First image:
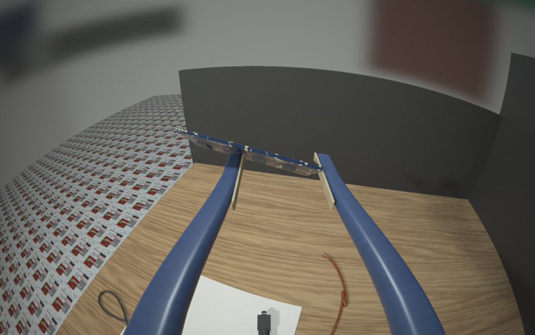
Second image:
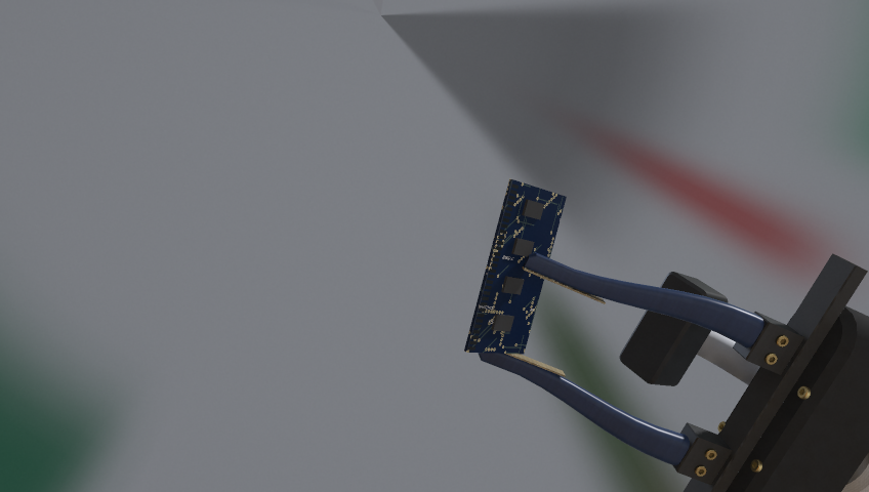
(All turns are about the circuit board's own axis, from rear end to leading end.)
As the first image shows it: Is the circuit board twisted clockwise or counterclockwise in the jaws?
clockwise
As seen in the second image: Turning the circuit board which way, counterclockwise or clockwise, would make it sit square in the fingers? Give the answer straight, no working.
clockwise
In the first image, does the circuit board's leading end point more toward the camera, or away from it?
away
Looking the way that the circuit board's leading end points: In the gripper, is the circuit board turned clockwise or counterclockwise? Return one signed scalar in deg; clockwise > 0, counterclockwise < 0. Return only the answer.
15
